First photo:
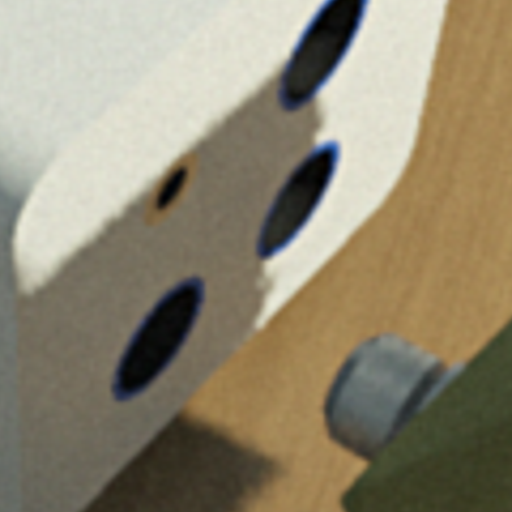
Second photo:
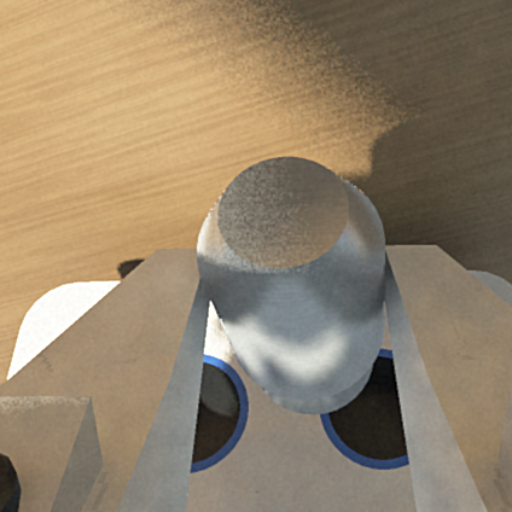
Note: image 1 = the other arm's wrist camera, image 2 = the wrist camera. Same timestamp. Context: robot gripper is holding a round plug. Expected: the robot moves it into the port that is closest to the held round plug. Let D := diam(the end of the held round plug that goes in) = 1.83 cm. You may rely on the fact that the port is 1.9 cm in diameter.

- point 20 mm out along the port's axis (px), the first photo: (266, 412)
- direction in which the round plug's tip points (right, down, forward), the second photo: [0.11, 0.61, 0.79]
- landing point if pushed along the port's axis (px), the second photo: (317, 417)
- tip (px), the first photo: (346, 377)
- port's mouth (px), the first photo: (159, 339)

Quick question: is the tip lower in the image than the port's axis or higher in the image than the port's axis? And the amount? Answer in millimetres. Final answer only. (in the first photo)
higher, 11 mm

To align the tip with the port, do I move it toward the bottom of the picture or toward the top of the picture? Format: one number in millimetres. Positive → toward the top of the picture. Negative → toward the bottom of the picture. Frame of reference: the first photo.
-11
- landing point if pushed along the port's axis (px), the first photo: (207, 285)
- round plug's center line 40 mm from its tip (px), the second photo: (285, 222)
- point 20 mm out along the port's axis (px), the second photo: (385, 361)
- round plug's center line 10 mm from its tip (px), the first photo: (404, 411)

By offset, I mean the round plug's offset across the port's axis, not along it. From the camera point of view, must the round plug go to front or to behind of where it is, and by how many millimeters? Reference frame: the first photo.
To front, 4 mm

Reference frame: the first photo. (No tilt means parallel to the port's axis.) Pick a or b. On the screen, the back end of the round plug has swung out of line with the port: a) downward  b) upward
b
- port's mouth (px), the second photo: (379, 405)
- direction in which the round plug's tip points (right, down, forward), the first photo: [-0.81, -0.48, 0.33]
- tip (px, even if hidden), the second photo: (314, 359)

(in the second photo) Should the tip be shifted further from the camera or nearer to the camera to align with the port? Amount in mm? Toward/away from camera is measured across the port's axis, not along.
further, 3 mm

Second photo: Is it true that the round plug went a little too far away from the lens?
No

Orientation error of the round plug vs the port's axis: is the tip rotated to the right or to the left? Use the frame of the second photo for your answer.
right
